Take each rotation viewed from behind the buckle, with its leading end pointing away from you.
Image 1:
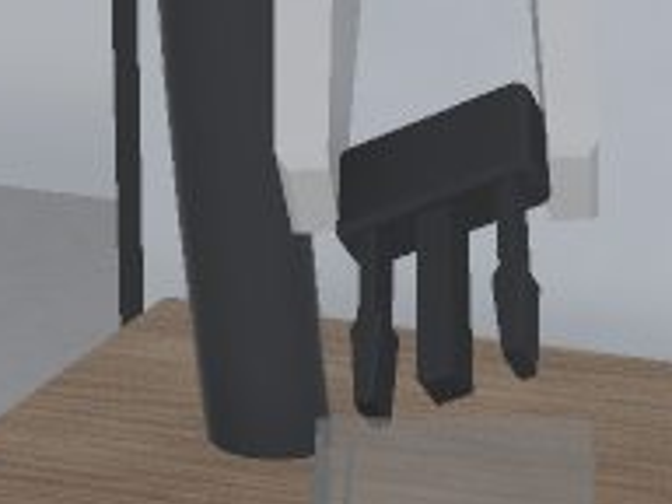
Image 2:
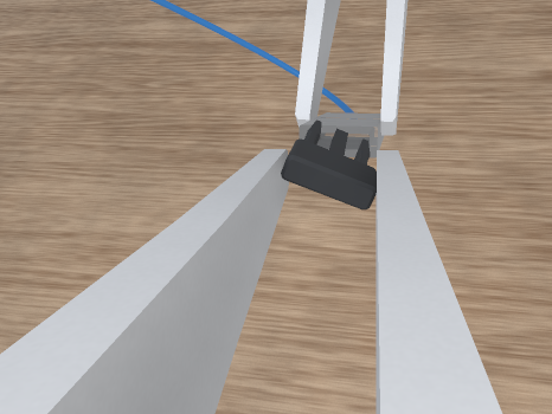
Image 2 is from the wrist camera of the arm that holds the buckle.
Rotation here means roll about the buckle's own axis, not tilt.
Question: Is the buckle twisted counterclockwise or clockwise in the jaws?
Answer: Clockwise
